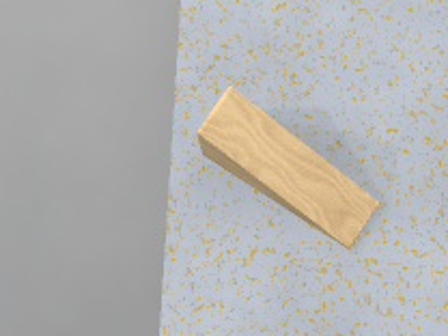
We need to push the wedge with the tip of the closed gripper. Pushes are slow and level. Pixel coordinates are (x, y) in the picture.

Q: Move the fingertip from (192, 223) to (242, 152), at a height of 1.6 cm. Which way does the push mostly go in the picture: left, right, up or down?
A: up

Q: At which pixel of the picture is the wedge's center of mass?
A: (269, 158)

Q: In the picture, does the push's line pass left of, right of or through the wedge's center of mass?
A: Left of it

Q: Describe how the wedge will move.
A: It slides, and turns clockwise by about 15° (seen from above).
